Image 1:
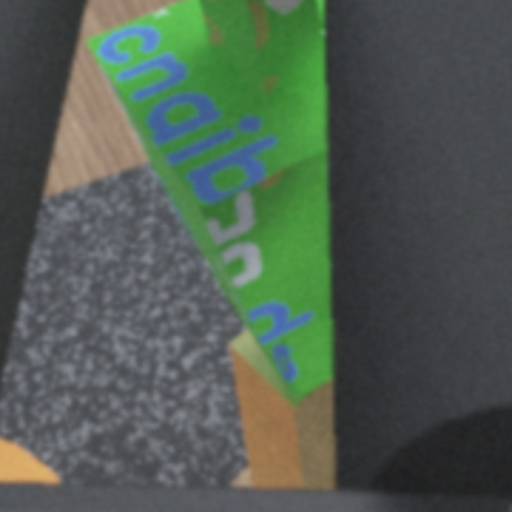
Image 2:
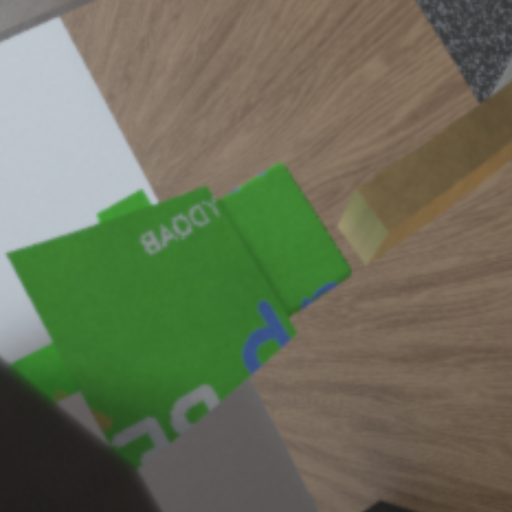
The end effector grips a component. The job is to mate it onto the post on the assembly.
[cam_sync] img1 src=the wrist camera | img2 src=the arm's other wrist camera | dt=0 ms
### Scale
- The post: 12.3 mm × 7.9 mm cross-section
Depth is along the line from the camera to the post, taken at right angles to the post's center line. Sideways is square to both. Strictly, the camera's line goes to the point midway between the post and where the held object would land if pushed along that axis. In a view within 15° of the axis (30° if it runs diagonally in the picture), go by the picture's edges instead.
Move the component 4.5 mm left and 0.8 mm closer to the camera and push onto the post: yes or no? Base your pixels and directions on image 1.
No. Tilt the component's back end 4° right and 5° closer to the camera, pivoting on its leading end. Turn it 13° counterclockwise, as seen from its back end. Then make that move, and push it straight on.
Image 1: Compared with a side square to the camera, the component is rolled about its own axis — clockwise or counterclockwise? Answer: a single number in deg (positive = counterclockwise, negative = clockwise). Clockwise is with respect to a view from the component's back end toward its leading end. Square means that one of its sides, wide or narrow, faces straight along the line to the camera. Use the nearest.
20
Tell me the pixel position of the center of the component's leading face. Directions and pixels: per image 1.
(316, 299)
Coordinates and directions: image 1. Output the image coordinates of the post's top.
(285, 355)
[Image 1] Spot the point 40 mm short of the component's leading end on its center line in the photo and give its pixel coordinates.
(261, 27)
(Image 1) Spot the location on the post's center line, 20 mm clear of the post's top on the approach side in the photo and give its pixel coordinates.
(271, 245)
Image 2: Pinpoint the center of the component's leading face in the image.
(300, 230)
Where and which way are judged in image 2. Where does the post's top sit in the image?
(361, 228)
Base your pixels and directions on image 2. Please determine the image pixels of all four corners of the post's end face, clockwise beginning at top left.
(355, 189), (388, 232), (366, 265), (337, 226)
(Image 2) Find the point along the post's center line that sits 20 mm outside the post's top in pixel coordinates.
(246, 300)
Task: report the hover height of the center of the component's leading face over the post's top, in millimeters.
8.6 mm
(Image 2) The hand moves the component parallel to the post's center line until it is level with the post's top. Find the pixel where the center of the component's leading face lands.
(348, 201)
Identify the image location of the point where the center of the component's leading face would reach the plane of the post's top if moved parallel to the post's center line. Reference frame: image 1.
(320, 345)
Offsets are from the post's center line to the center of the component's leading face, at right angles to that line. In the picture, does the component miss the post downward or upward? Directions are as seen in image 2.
It misses upward in the picture.
